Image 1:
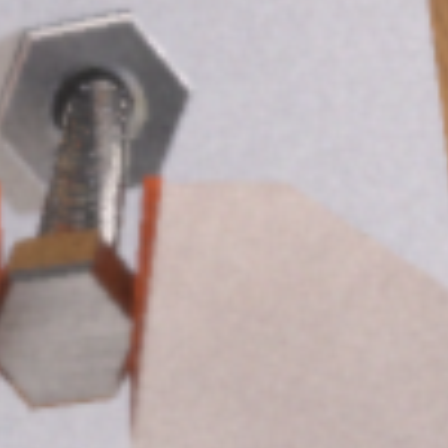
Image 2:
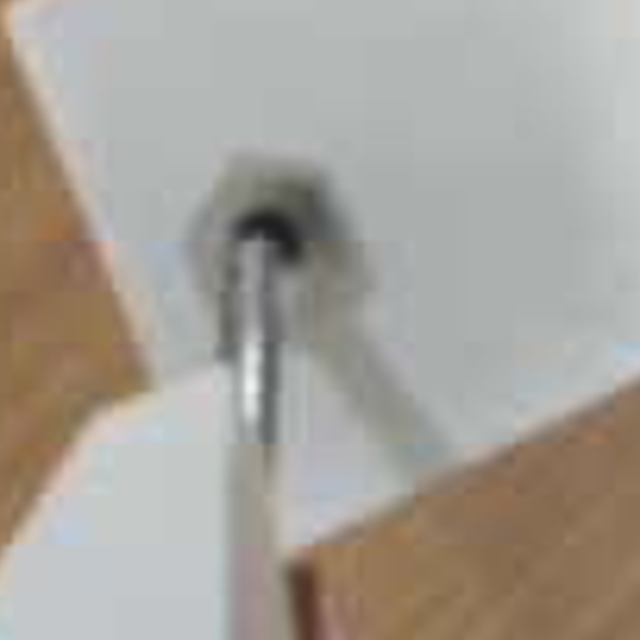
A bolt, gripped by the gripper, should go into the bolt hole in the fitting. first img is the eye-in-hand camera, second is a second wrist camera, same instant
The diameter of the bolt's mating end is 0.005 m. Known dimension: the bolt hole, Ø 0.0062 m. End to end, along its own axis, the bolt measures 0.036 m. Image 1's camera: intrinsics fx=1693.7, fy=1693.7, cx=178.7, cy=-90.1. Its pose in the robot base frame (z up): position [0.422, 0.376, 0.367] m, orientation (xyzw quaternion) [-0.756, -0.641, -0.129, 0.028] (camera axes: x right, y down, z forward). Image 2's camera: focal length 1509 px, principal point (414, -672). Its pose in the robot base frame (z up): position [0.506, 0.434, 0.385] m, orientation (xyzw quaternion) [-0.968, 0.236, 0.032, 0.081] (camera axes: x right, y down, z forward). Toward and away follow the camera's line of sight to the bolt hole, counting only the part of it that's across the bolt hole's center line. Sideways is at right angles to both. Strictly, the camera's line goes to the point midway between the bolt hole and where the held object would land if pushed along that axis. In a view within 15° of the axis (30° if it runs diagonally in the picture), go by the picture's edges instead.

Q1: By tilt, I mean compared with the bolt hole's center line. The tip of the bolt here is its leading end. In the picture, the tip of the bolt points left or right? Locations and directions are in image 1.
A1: right
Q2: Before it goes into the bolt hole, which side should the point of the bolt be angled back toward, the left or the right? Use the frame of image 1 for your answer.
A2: It should be angled back toward the left.
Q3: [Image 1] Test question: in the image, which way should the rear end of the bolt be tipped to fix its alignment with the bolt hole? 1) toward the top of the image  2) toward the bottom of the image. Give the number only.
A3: 1
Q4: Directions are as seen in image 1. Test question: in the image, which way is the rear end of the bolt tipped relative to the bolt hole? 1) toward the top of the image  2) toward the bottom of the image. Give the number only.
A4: 2
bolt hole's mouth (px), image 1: (95, 111)
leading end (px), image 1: (100, 113)
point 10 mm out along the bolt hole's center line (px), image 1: (121, 146)
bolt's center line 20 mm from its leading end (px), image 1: (82, 218)
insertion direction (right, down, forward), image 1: [-0.23, -0.12, 0.97]
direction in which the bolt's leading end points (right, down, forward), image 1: [0.01, -0.20, 0.98]
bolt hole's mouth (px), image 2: (264, 251)
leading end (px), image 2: (255, 264)
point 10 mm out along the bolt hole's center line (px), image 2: (240, 308)
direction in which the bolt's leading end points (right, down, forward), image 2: [-0.05, -0.06, 1.00]
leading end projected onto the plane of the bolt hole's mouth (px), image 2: (260, 252)
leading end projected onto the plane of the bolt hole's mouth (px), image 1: (94, 106)
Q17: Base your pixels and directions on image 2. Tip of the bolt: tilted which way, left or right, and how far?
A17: 13° to the left
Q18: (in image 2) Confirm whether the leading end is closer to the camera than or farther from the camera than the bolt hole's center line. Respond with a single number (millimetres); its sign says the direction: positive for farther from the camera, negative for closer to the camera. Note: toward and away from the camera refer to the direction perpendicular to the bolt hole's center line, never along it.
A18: 0
